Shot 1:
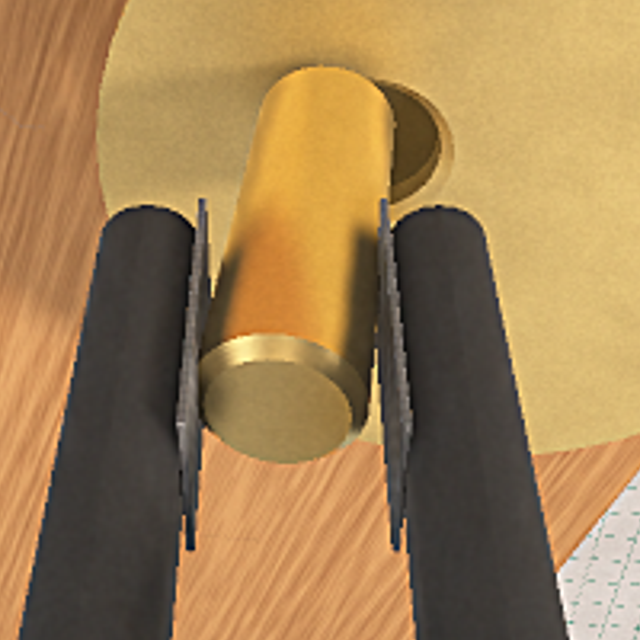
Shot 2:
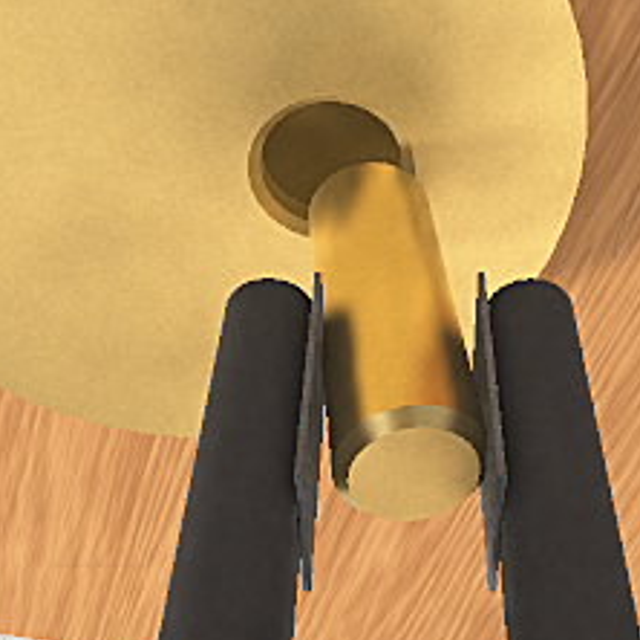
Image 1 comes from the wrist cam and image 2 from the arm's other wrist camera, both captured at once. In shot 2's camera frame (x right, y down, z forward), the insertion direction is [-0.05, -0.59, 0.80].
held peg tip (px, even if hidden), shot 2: (368, 209)
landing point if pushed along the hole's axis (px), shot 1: (327, 115)
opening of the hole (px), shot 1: (365, 155)
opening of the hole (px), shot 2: (331, 171)
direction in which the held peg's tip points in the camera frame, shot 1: [0.11, -0.59, 0.80]
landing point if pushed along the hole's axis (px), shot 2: (367, 206)
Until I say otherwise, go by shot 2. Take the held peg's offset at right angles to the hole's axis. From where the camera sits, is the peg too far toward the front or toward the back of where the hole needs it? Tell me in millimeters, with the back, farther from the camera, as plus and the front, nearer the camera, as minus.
+7.4 mm
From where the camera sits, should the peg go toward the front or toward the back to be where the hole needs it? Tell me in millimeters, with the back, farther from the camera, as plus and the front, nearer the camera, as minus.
-7.4 mm
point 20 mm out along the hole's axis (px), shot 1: (365, 231)
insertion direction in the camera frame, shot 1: [0.04, -0.59, 0.80]
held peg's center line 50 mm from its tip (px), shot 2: (401, 404)
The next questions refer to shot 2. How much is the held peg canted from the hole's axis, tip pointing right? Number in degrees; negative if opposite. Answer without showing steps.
-4.2
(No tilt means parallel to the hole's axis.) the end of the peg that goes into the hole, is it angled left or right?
left
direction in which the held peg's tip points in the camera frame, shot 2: [-0.12, -0.59, 0.80]
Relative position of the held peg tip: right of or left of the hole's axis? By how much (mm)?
right, 6.3 mm
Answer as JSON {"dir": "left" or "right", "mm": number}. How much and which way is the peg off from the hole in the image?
{"dir": "right", "mm": 6.3}
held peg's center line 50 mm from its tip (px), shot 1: (290, 333)
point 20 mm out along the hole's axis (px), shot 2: (330, 237)
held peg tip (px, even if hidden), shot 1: (327, 118)
